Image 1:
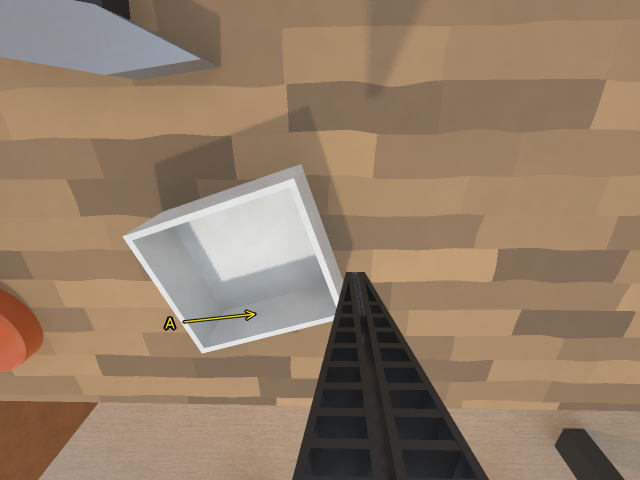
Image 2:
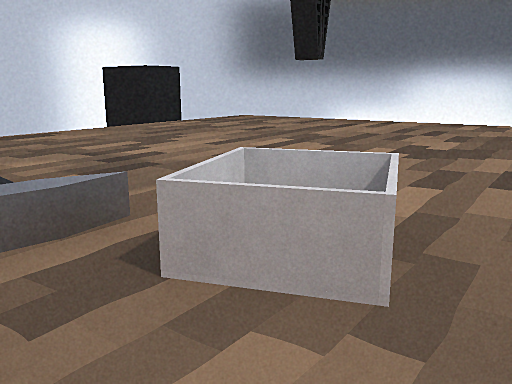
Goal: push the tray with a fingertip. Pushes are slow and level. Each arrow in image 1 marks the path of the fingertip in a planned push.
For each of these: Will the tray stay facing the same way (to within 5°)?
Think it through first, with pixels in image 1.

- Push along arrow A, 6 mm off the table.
Center of mass: (251, 258)
Path: (184, 321) to (254, 314)
Looking along the push, its line passes 58 mm right of the center of mass.
Pushing on the right turns it counterclockwise.
Answer: No
